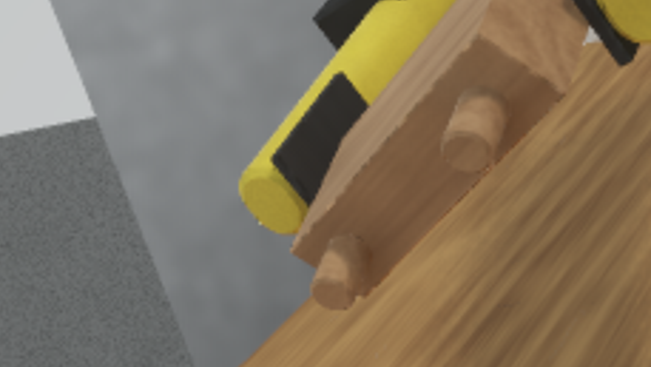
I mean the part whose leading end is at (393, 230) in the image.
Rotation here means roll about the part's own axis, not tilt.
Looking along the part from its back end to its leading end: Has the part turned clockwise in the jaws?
Yes
